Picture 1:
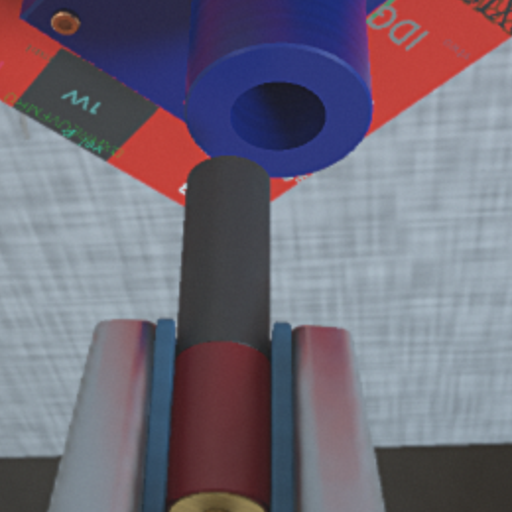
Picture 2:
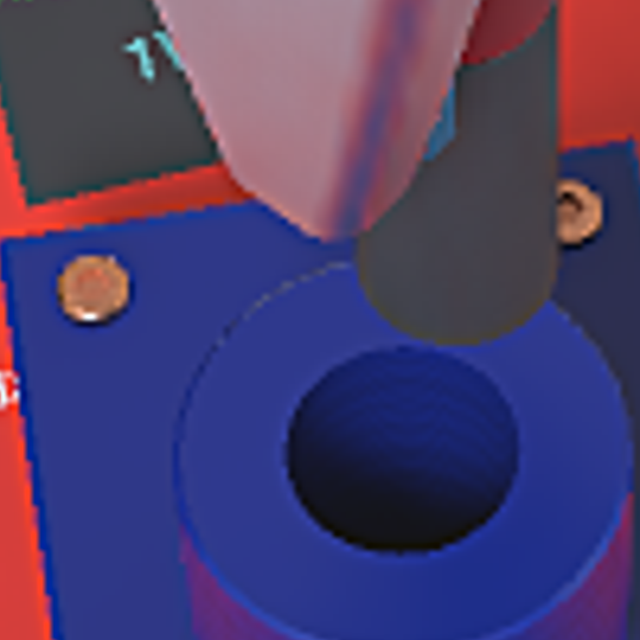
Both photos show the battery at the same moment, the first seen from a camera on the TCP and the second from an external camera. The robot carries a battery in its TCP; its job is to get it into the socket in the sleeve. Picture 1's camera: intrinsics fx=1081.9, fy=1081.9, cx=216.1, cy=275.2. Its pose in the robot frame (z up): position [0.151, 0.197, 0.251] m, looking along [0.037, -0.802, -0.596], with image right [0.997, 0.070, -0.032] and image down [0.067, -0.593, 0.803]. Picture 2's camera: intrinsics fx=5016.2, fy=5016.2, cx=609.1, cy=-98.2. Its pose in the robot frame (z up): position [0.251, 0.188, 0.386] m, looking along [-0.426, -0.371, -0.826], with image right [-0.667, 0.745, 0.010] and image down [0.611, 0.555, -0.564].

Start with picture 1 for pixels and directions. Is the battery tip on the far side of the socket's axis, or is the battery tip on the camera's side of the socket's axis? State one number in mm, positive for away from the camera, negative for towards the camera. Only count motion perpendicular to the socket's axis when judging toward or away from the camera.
0.9
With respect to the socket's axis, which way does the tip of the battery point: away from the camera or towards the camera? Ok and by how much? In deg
0°
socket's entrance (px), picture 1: [278, 117]
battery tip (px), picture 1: [228, 182]
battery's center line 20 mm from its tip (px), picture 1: [224, 315]
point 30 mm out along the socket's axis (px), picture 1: [278, 309]
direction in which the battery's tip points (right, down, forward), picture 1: [0.03, -0.80, 0.60]
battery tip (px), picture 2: [457, 260]
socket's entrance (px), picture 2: [402, 449]
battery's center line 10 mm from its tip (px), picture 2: [454, 159]
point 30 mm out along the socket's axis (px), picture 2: [387, 151]
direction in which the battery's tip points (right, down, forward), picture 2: [-0.01, 0.56, 0.83]
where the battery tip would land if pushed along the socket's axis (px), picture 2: [460, 359]
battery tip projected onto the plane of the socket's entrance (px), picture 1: [230, 121]
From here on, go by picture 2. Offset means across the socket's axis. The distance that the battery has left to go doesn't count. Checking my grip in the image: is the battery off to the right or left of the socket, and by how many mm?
Right, 3.3 mm
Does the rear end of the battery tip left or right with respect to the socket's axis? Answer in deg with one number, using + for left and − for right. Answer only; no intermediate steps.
0
